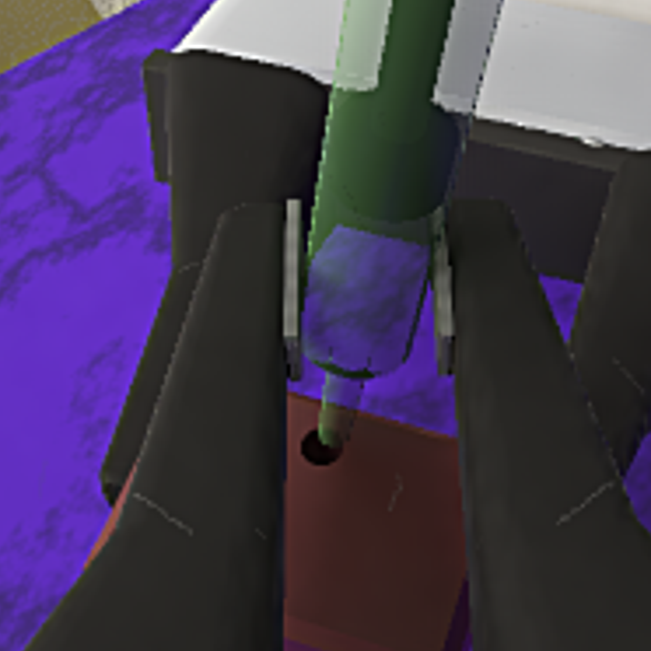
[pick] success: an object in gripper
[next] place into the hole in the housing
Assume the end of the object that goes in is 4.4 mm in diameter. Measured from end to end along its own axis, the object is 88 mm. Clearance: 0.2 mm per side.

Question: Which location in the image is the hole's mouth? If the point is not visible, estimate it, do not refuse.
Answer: [321, 446]
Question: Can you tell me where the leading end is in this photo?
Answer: [333, 434]
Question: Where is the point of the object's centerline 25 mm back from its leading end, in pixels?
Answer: [367, 271]
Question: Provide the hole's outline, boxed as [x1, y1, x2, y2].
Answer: [300, 428, 343, 465]
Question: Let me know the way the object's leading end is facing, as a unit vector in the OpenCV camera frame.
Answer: [-0.13, 0.70, 0.70]
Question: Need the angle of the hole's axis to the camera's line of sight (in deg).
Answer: 30
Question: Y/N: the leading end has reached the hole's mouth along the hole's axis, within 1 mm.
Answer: yes
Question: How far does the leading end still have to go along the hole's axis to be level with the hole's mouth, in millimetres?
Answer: 1 mm
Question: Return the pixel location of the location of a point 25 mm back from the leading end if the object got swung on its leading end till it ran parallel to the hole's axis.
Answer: [322, 296]
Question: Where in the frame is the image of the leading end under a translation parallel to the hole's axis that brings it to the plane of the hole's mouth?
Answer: [334, 436]
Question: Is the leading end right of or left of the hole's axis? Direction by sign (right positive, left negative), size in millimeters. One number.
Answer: 1
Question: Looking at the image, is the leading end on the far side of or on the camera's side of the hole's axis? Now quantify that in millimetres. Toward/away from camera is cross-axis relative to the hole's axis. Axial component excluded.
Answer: 1 mm to the far side
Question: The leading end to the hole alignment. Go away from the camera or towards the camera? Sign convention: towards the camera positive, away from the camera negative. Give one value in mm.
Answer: 1
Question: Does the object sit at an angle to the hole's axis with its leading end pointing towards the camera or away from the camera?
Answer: towards
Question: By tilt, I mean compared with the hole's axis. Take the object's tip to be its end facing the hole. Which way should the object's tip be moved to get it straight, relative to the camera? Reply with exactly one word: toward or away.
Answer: away
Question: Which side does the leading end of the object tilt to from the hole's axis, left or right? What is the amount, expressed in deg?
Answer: 10° left
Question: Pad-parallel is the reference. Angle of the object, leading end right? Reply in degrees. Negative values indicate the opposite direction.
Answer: -10
